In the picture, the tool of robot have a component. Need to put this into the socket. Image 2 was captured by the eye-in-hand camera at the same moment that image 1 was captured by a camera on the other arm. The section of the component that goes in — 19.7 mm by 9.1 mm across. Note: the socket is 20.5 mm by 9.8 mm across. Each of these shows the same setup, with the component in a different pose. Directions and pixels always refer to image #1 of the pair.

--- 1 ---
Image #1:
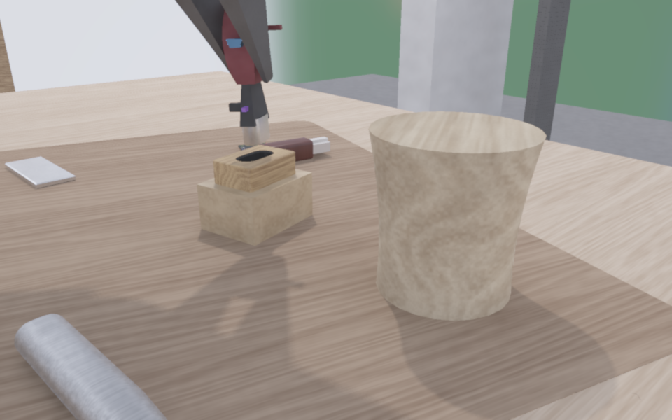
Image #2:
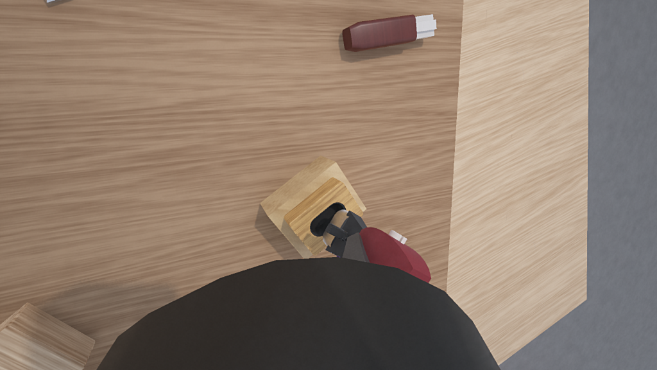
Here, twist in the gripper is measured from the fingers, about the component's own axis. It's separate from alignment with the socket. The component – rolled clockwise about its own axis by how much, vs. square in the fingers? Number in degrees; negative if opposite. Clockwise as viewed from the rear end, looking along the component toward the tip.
-21

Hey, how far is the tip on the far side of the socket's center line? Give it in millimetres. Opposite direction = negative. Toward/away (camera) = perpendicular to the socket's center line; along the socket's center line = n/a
-1

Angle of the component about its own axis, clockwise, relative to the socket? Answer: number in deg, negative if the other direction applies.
-21
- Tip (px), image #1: x=257, y=141
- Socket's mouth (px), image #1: x=255, y=155
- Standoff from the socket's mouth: 8 mm

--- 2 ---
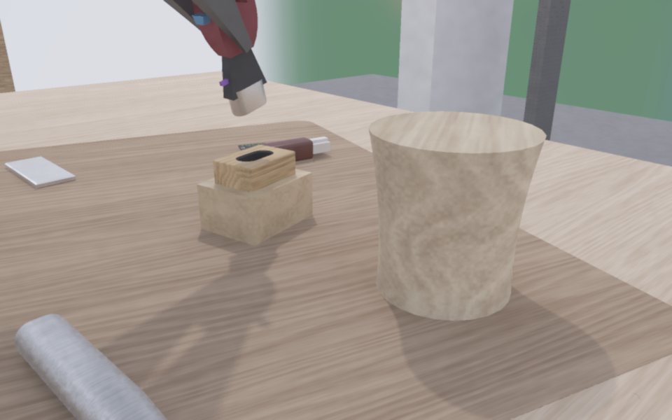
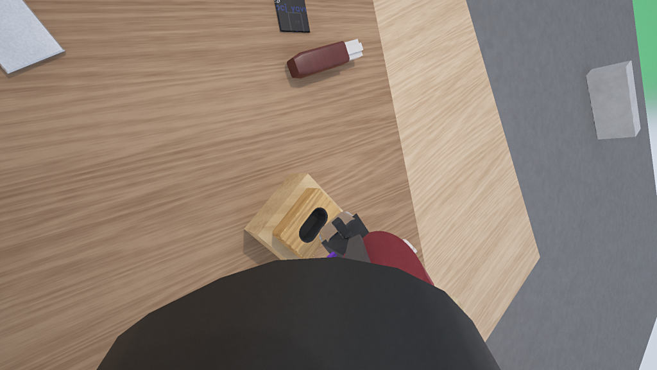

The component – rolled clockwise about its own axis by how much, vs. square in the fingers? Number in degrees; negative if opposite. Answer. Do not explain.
0

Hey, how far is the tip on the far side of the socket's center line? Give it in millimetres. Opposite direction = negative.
3

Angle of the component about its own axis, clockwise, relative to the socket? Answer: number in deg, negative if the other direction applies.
7
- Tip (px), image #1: x=250, y=108
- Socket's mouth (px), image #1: x=255, y=155
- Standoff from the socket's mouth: 23 mm

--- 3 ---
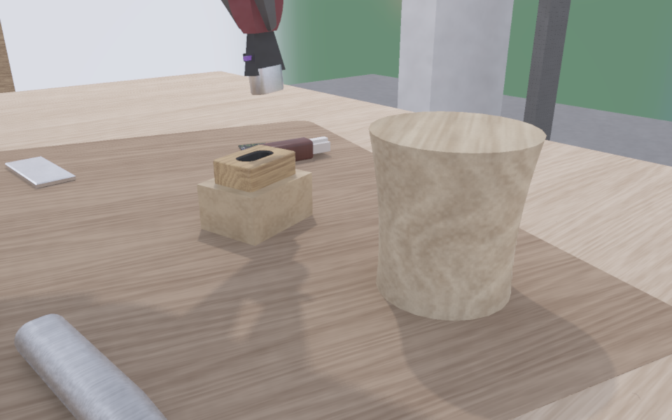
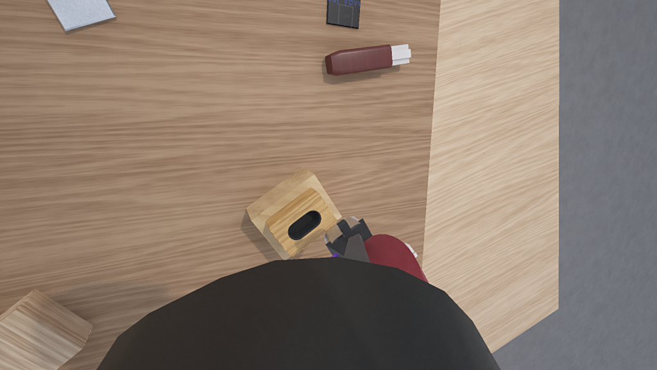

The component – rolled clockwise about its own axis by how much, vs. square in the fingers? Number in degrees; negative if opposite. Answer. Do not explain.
4

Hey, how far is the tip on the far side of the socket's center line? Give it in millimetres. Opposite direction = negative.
10

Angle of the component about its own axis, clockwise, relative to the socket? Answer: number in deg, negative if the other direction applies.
2
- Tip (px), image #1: x=267, y=91
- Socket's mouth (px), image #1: x=255, y=155
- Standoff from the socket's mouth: 29 mm

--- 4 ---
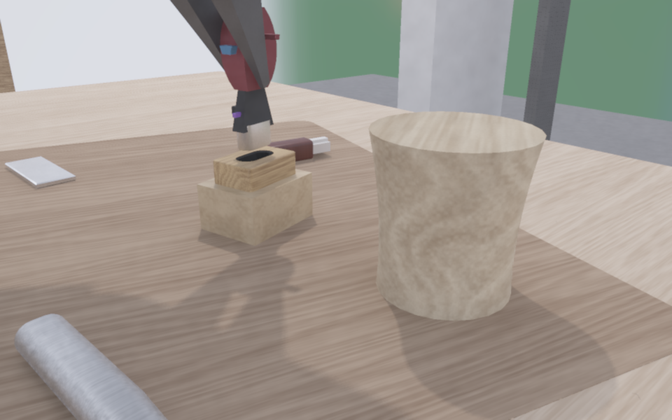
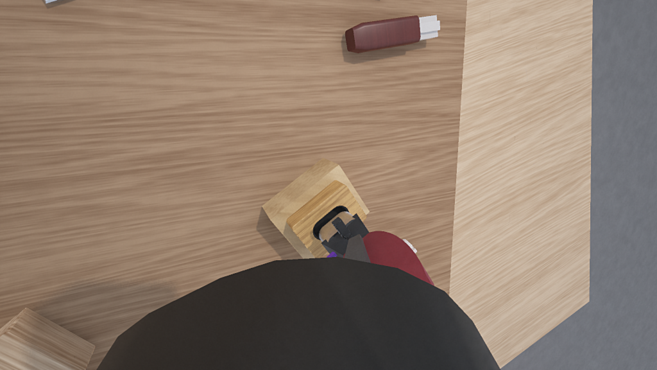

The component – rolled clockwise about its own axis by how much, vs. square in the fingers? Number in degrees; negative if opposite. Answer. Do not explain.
0

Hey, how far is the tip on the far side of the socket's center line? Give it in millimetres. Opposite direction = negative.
0

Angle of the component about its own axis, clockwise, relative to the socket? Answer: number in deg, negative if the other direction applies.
0
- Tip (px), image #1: x=254, y=146
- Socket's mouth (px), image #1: x=255, y=155
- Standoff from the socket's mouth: 5 mm
